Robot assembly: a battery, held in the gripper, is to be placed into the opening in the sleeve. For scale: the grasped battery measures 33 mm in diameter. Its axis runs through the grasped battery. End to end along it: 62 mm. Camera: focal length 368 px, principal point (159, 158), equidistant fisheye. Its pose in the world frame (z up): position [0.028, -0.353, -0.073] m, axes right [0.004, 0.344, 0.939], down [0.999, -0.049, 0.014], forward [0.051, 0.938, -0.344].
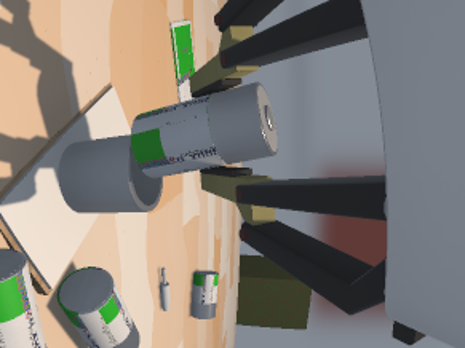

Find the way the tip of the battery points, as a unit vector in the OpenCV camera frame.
[-0.86, 0.18, 0.48]

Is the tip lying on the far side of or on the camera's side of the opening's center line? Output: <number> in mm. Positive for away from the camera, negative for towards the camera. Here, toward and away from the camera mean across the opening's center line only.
-1.2

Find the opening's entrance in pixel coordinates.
(147, 172)

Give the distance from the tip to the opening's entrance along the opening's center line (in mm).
2.9 mm

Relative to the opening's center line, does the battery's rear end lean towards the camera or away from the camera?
towards

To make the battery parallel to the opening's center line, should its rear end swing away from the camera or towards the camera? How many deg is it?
away, 4.7°

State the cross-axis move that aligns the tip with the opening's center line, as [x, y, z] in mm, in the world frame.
[13.1, 1.0, 1.5]

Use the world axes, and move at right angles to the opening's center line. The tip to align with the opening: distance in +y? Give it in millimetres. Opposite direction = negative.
1.0

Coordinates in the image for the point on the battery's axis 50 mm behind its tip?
(244, 123)

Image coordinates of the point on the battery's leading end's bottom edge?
(155, 178)

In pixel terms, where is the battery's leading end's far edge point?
(164, 144)

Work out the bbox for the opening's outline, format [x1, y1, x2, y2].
[131, 139, 161, 205]

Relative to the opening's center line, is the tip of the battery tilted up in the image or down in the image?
down

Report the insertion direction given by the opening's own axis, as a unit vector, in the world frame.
[0.11, 0.06, -0.99]

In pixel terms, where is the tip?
(149, 145)

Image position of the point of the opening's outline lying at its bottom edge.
(150, 205)

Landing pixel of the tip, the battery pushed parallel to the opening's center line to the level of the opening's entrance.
(143, 146)

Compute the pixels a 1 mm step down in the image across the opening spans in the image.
2.0
